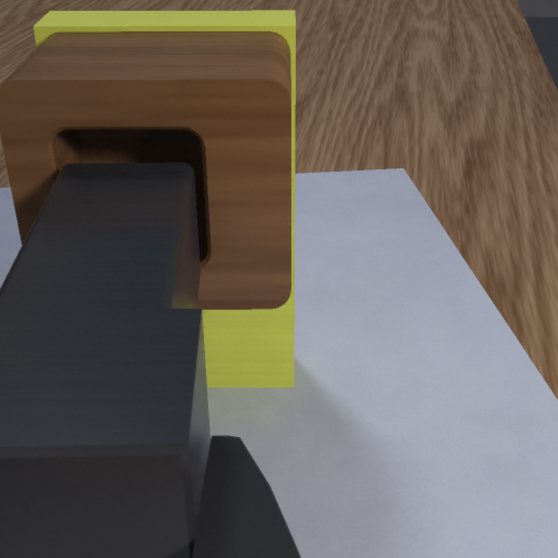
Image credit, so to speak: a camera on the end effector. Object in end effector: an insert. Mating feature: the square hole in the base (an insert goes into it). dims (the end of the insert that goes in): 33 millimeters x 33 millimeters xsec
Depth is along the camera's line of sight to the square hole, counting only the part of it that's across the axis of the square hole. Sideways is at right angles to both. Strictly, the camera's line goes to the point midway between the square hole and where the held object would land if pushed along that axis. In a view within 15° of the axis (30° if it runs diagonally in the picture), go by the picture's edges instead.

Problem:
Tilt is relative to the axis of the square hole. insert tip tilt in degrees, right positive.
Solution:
-2

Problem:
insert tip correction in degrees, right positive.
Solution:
2

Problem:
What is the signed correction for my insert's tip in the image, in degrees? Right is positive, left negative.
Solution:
2°

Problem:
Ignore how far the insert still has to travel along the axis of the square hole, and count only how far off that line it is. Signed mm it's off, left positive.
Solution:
-2.1 mm

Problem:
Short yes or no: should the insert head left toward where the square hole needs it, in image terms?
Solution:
Yes

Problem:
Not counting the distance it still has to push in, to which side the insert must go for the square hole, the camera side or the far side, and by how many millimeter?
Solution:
To the camera side, 5.3 mm.

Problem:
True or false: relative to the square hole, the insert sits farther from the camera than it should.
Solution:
True

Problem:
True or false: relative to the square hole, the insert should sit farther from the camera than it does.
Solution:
False
